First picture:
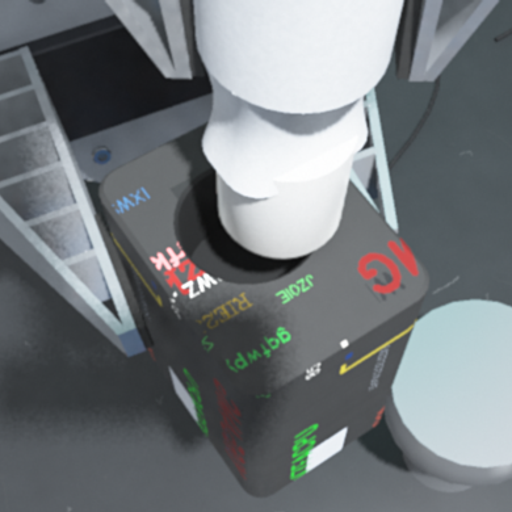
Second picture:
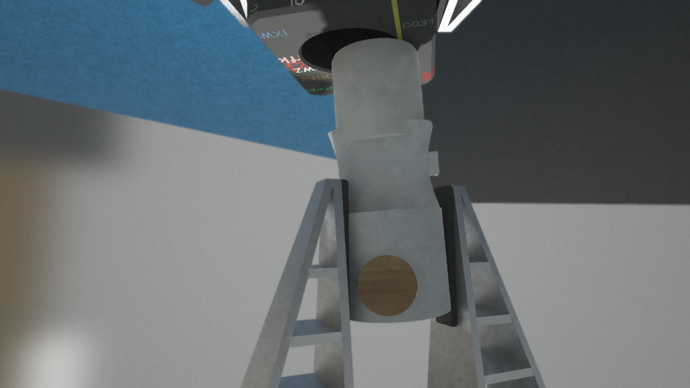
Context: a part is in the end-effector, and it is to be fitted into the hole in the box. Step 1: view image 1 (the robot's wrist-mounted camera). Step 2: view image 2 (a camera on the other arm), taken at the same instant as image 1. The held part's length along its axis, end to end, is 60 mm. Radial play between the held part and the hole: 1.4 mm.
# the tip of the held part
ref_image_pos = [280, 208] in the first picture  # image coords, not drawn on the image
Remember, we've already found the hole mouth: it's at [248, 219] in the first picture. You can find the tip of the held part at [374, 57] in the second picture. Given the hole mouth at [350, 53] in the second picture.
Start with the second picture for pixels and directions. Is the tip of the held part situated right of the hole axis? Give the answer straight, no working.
Yes
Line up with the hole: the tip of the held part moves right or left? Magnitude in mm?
Left, 5.6 mm
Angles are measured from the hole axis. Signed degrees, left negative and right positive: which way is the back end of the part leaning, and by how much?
+2°
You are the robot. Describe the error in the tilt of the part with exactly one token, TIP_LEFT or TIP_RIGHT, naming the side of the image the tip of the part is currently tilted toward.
TIP_LEFT
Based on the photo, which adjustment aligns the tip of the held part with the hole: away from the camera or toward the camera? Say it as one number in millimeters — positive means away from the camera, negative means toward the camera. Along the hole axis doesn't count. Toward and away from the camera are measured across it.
-0.7
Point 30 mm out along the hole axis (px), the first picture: [242, 92]
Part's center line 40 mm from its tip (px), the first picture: [296, 17]
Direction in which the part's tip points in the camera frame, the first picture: [-0.09, 0.39, 0.91]
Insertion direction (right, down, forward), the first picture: [-0.06, 0.39, 0.92]
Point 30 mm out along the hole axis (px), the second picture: [355, 178]
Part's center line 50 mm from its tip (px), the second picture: [391, 267]
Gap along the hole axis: 0.9 mm
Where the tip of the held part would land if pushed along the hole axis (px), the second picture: [374, 53]
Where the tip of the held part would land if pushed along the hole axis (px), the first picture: [279, 211]
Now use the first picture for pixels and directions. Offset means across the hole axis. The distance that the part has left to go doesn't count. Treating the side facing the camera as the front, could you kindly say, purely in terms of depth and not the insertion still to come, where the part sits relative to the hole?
Behind it
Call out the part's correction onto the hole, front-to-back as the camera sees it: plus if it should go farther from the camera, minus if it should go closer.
-1.8 mm
